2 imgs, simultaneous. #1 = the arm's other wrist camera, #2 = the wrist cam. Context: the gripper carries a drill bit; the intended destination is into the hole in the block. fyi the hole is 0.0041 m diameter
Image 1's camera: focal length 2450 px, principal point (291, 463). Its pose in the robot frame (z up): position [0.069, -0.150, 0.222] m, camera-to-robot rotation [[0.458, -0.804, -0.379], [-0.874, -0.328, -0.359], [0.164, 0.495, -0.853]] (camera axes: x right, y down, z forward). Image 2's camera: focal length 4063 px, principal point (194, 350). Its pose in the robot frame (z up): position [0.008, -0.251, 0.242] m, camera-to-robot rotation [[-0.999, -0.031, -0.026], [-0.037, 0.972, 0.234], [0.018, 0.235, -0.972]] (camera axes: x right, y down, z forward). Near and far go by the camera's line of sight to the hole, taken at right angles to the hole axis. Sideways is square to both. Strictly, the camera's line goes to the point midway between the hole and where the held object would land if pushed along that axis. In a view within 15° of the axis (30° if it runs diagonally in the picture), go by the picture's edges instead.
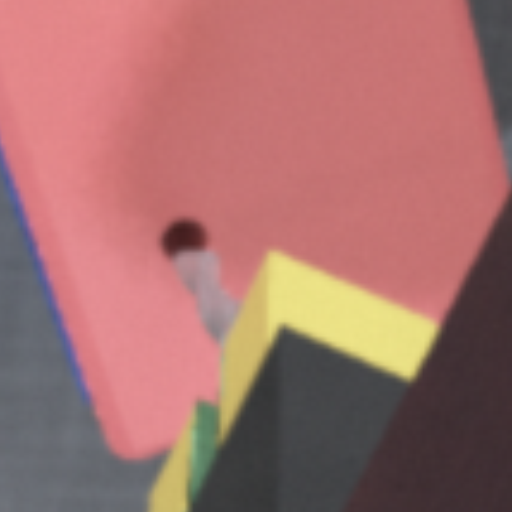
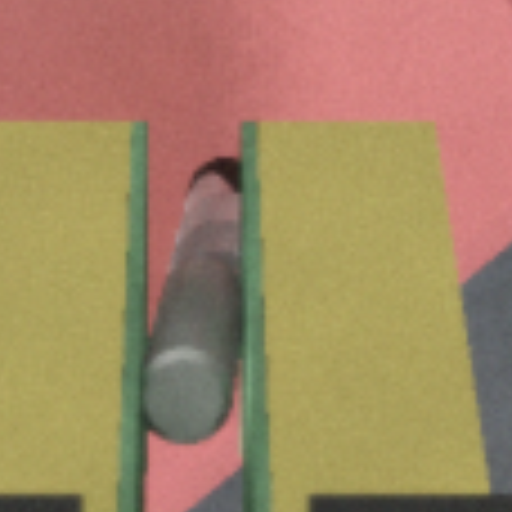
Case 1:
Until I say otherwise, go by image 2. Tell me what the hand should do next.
It's lined up and straight, so slide it straight in.
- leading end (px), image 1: (195, 259)
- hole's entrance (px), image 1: (184, 241)
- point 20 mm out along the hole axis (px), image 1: (237, 344)
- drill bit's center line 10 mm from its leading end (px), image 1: (221, 310)
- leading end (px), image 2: (222, 206)
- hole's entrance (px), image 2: (226, 196)
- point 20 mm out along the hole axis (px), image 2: (214, 254)
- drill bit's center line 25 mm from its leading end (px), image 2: (206, 284)
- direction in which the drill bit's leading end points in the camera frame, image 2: [0.03, -0.17, 0.98]
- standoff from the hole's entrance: 4.0 mm
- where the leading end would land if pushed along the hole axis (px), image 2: (224, 196)
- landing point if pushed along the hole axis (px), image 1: (185, 240)
